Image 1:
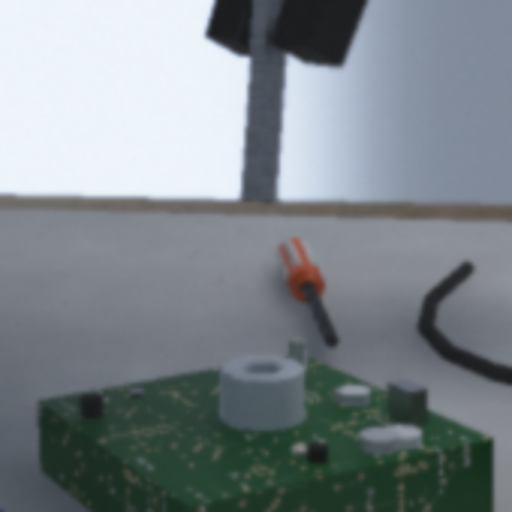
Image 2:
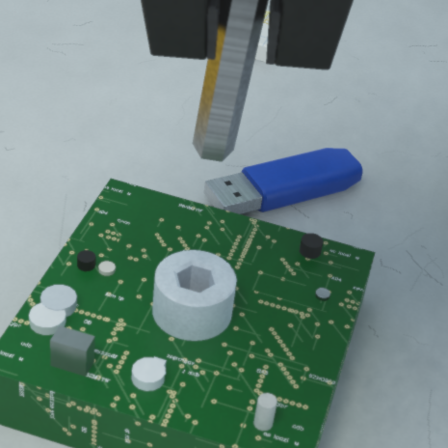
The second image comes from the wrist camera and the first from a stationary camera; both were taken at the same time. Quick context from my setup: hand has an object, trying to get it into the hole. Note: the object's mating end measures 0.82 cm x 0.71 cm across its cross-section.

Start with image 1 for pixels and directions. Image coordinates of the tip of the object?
x=258, y=202
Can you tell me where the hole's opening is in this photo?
x=261, y=366
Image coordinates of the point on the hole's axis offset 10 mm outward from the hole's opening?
x=260, y=320
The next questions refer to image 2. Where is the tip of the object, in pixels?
x=212, y=148
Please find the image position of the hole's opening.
x=196, y=276
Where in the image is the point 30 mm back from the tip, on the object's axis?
x=236, y=31
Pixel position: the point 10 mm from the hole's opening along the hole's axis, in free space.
x=199, y=242
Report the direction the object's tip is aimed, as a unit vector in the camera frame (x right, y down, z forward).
[-0.19, 0.61, 0.77]
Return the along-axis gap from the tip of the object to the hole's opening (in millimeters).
35.1 mm
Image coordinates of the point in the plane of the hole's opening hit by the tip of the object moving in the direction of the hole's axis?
x=198, y=279
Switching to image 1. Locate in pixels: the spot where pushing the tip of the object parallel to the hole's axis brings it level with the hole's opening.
x=262, y=365
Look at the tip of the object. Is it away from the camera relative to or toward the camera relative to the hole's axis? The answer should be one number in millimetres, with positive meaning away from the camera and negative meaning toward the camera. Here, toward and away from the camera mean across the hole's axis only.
0.9
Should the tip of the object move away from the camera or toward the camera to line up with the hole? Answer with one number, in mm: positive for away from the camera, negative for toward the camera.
-0.9
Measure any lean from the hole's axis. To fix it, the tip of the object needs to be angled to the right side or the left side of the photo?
It needs to be angled to the right side.
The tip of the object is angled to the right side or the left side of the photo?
It is angled to the left side.
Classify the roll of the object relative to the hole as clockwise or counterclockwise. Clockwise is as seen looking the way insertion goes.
Counterclockwise
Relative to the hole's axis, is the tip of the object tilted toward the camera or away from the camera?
Toward
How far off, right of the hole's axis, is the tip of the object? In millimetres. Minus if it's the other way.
0.1
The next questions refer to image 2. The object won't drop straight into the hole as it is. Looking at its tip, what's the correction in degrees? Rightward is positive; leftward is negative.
+4°
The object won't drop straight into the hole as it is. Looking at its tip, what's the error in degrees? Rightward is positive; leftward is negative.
-4°
